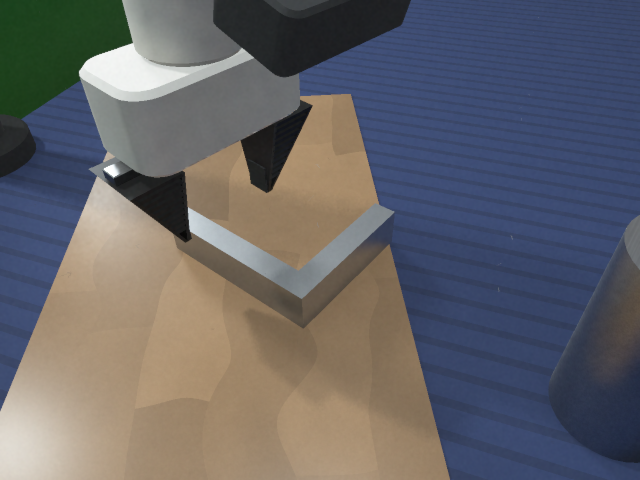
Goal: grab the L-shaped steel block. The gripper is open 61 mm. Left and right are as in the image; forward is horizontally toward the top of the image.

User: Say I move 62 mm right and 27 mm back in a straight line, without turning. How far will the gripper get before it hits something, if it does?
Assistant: All the way
